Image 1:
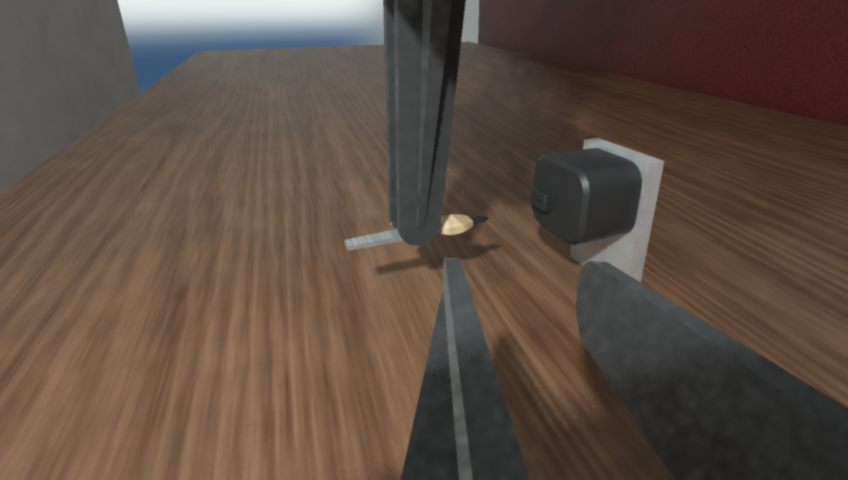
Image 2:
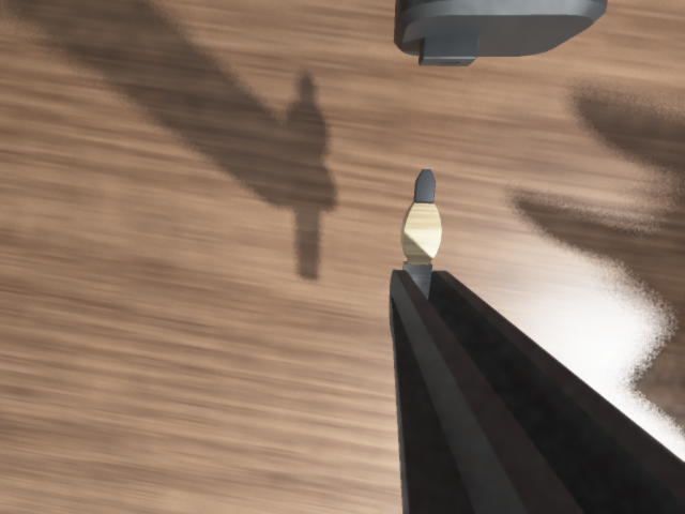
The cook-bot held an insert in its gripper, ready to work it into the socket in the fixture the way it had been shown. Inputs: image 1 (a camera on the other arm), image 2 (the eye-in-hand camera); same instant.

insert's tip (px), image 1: (487, 217)
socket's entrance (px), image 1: (537, 199)
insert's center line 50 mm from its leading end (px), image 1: (386, 237)
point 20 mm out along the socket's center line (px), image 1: (500, 206)
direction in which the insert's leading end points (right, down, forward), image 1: [0.93, -0.19, 0.30]
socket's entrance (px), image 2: (446, 62)
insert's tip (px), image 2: (426, 169)
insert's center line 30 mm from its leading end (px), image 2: (416, 274)
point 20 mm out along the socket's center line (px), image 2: (440, 148)
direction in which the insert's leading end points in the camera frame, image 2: [0.04, -0.96, -0.27]
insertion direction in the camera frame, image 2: [0.02, -0.97, -0.24]
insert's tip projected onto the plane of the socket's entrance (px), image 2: (433, 67)
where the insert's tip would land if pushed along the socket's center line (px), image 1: (533, 209)
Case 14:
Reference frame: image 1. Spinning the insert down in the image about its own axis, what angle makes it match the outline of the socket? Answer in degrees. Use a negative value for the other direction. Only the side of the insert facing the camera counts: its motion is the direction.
-4
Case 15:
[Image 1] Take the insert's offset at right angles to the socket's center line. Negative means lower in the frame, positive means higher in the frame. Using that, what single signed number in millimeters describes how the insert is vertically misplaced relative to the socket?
-4 mm
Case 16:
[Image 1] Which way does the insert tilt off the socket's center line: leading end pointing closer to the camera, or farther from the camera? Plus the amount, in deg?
closer, 2 deg
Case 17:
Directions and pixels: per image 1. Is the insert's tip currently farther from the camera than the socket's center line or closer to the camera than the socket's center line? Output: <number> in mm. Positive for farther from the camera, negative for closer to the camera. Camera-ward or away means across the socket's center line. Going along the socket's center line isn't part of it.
+4
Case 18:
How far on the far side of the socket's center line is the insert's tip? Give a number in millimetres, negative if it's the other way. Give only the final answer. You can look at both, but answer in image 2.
+5
